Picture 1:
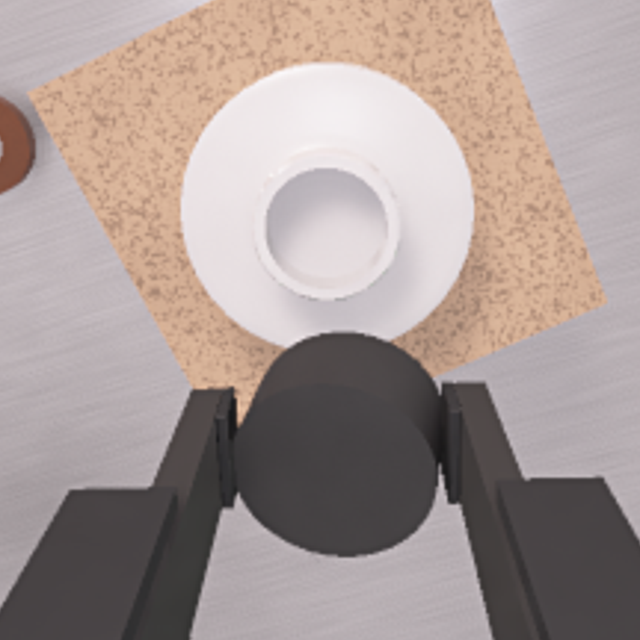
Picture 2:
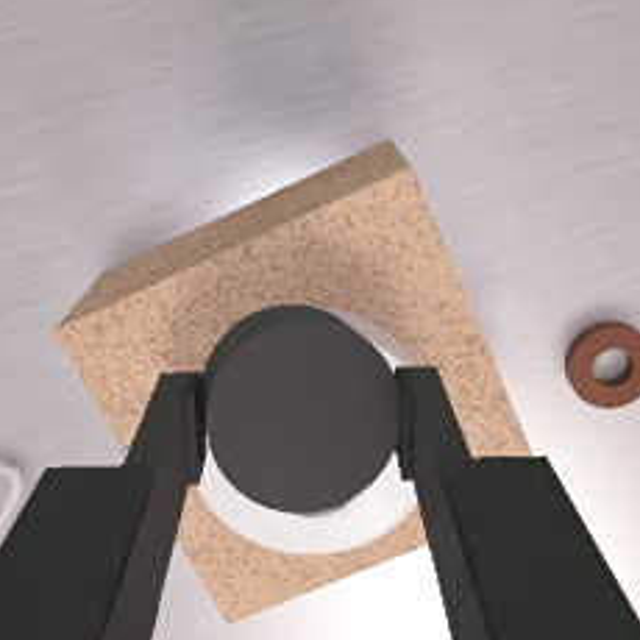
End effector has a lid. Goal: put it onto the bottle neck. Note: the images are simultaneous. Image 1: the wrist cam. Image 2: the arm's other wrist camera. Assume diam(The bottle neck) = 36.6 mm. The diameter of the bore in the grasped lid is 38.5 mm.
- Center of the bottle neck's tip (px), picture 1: (326, 229)
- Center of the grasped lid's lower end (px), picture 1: (350, 415)
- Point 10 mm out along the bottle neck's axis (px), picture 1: (325, 238)
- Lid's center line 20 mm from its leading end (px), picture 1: (335, 465)
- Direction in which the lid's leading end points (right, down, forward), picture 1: [0.16, -0.46, 0.87]
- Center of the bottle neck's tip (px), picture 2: (312, 471)
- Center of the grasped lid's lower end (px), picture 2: (290, 392)
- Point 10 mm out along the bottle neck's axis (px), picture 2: (312, 489)
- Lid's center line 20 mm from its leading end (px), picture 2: (303, 415)
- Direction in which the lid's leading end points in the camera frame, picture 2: [-0.17, -0.18, 0.97]
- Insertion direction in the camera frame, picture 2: [0.00, -0.33, 0.94]
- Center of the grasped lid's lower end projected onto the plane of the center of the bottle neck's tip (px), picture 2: (291, 350)
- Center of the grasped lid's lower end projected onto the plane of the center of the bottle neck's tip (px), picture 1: (349, 371)
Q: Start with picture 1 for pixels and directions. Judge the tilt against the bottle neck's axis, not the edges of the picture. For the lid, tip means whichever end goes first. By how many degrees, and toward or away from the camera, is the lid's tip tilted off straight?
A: 9 degrees, toward the camera.
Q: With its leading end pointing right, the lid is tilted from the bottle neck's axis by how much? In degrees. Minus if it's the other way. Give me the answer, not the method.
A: 9
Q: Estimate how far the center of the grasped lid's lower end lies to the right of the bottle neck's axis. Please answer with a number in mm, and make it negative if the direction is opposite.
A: 6
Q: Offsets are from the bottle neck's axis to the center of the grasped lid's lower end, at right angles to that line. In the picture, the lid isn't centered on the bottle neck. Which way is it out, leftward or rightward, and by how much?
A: Rightward, 6 mm
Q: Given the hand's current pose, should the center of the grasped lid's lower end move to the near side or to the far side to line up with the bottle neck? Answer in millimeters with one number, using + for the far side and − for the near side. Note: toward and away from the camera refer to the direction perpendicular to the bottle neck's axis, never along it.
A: -37
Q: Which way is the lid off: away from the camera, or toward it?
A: away
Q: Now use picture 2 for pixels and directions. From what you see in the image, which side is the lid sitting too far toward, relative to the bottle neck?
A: The left
